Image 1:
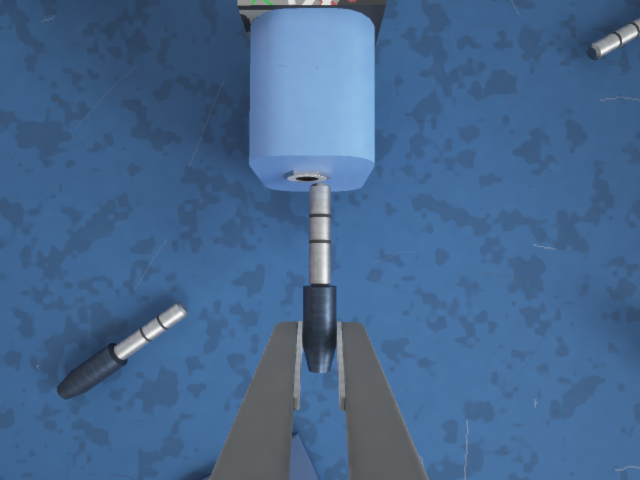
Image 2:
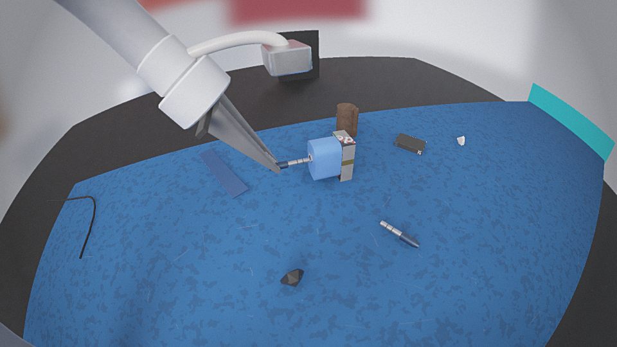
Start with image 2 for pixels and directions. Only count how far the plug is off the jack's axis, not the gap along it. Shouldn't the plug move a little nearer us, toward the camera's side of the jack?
No

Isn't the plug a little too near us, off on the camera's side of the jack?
Yes

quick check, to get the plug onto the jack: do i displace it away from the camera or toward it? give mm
away from the camera, 3.1 mm

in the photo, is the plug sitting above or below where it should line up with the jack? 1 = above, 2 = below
2

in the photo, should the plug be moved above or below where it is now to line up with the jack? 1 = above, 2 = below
1

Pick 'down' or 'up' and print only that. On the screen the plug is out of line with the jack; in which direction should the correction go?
up
